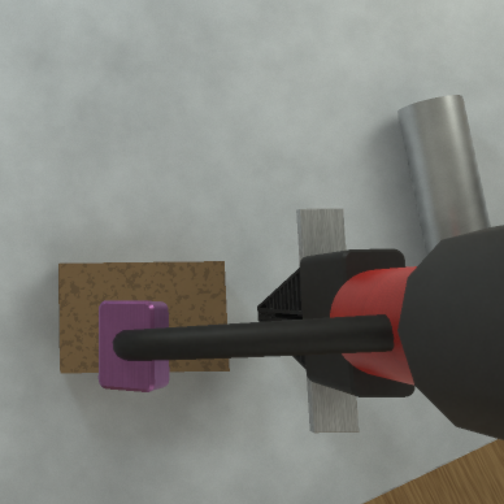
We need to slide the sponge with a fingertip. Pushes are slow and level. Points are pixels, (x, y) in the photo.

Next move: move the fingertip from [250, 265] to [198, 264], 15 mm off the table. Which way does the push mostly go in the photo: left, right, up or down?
left

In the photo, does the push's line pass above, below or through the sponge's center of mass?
Above it

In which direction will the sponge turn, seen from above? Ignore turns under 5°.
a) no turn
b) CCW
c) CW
b
